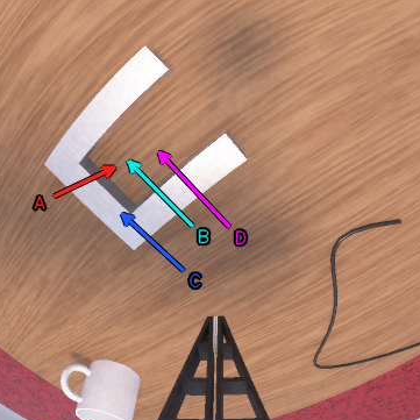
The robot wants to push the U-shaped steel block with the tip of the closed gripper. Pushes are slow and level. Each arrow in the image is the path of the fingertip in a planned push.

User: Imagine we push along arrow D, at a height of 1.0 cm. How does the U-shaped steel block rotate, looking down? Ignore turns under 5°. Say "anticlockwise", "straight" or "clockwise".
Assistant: anticlockwise
